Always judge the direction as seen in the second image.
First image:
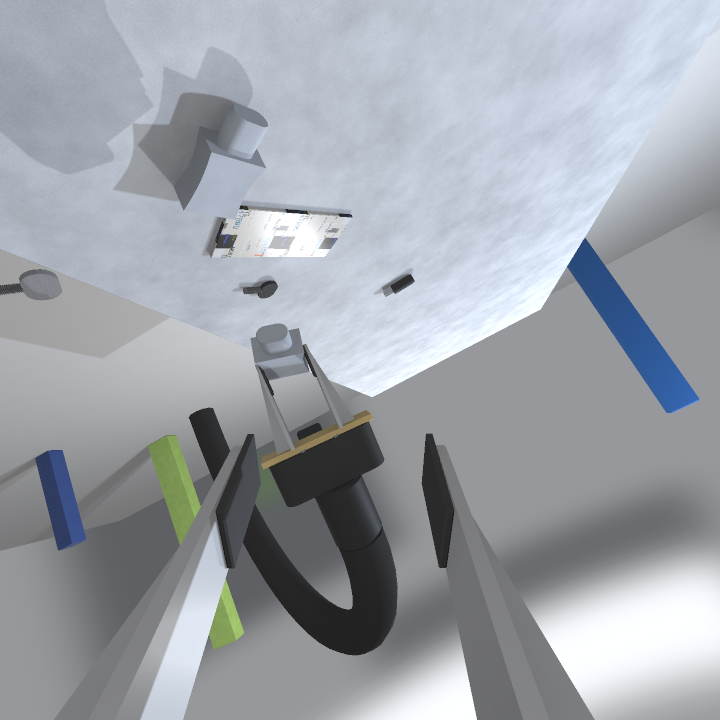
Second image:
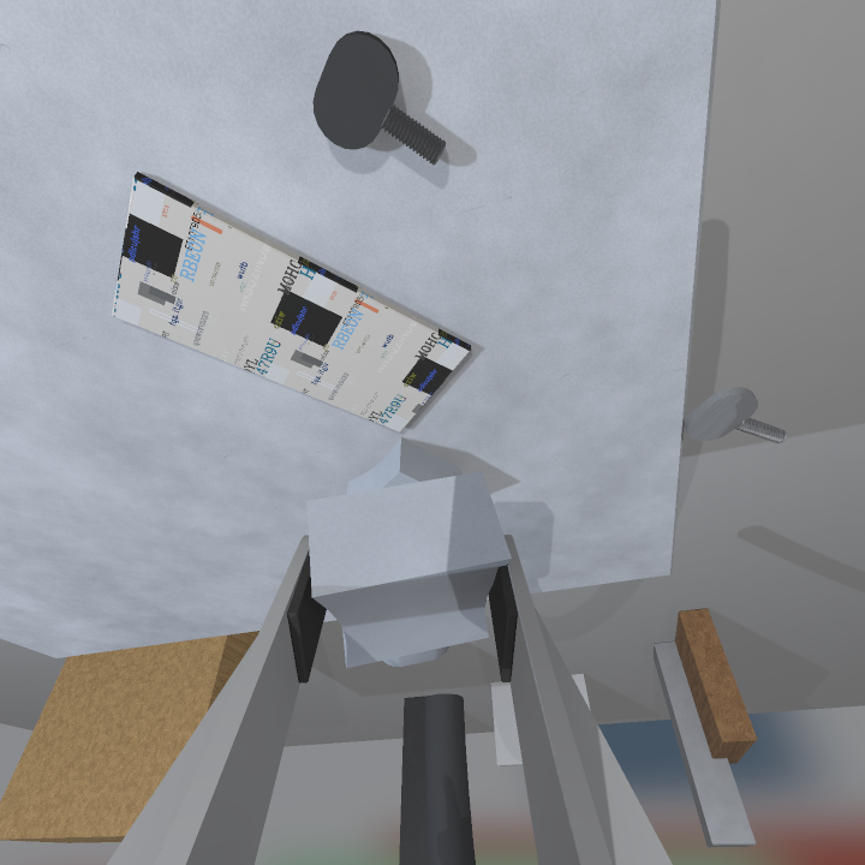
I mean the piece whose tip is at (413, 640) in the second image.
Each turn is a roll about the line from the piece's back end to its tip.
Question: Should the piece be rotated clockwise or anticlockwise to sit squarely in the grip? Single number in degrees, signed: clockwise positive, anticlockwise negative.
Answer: 12
